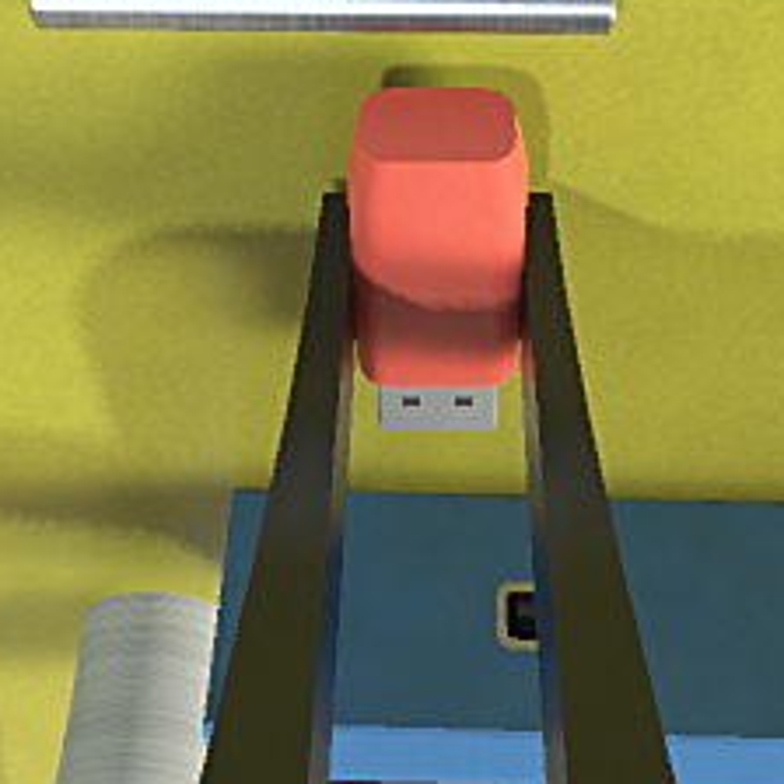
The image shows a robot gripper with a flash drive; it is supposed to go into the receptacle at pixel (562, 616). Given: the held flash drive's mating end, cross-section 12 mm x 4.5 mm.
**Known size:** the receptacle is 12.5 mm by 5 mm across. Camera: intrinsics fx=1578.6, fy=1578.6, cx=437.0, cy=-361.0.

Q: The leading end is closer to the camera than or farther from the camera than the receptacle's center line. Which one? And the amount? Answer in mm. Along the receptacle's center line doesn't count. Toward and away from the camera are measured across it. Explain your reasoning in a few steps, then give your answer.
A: Leading end at [437, 409], receptacle at [562, 616]
Gap along the axis ≈ 32.3 mm
Pushed straight in, it lands at [437, 558]
Its miss has a component of 47.2 px farther from the camera
Scale that way ≈ 9.35 px/mm
Offset = 47.2 / 9.35 = 5.0 mm
So: 5.0 mm farther
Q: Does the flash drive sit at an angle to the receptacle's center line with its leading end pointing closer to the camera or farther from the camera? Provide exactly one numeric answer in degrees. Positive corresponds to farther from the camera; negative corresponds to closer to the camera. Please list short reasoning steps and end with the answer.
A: Leading end at [437, 409]
30 mm back along its center line: [437, 238]
If it were straight, that would be at [437, 238]
The difference has a component of 0.0 px farther from the camera
At about 9.59 px/mm, that's 0.0 / 9.59 = 0.0 mm
Its rear end leans asin(0.0 / 30) = 0° that way
So: 0
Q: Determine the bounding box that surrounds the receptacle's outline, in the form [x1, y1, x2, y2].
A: [506, 591, 619, 642]
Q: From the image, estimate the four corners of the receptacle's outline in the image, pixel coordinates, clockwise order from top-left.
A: [506, 591], [616, 594], [619, 642], [506, 639]
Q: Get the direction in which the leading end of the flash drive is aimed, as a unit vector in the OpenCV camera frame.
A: [0.00, 0.81, 0.58]
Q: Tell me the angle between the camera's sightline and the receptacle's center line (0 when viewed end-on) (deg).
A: 23
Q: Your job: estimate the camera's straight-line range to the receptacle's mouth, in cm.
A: 20.9 cm
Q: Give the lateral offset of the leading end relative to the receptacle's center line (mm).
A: 15.3
